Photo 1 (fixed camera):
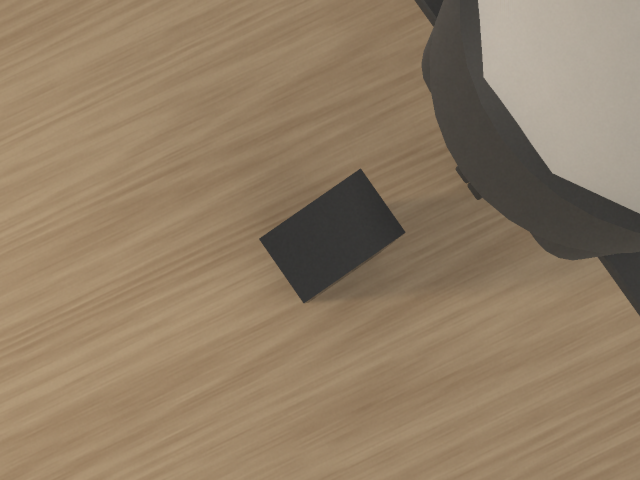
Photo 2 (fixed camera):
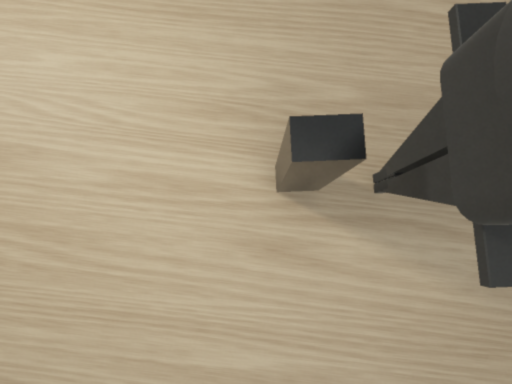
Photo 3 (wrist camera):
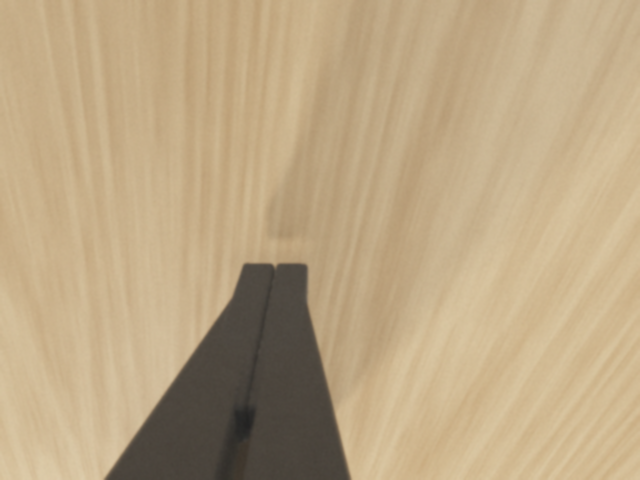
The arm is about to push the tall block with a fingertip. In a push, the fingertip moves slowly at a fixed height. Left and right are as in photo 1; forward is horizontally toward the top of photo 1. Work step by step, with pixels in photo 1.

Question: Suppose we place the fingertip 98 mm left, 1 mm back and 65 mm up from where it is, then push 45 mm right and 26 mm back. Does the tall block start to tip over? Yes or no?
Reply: Center of mass: (330, 247)
Path: (176, 154) to (328, 242)
The push is 72 mm up, and the edge of the base is 12 mm past the center of mass.
Tipping takes table friction over about 0.2, and most tables have more.
Answer: Yes
